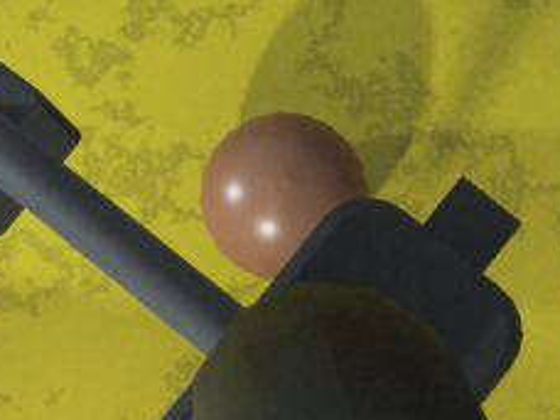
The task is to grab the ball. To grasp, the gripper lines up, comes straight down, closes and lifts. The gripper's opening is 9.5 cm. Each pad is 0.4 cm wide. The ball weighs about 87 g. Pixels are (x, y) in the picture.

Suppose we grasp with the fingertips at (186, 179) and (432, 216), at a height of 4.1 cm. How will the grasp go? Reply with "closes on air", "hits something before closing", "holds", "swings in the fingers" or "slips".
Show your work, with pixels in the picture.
Way in: clear.
The fingers overlap it by 2.5 cm from their tips.
Width at the pads: 6.2 cm
Once gripped, the pads press on it about 10° from head-on.
Weight: about 87 g
Center of mass: (284, 197), 0.0 cm horizontally from the middle of where it's gripped
The pads can hold that.
Answer: holds
